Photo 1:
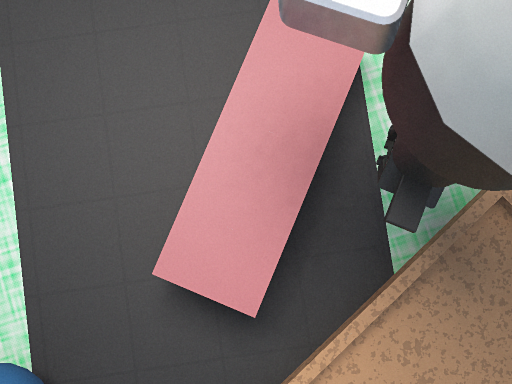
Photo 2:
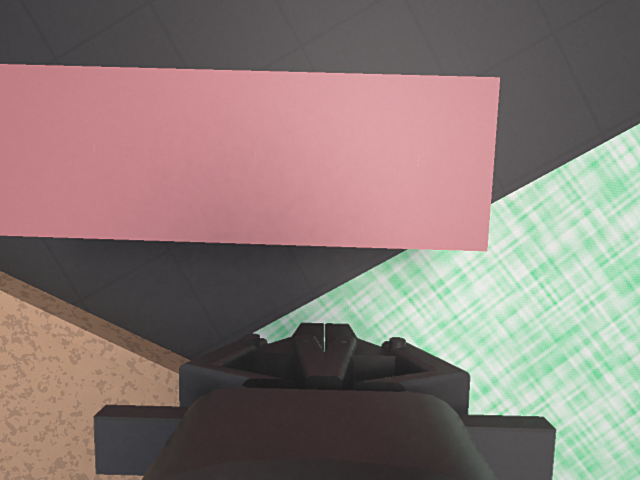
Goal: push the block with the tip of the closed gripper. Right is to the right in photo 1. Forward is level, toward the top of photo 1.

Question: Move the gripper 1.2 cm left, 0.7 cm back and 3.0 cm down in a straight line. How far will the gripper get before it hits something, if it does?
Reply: All the way
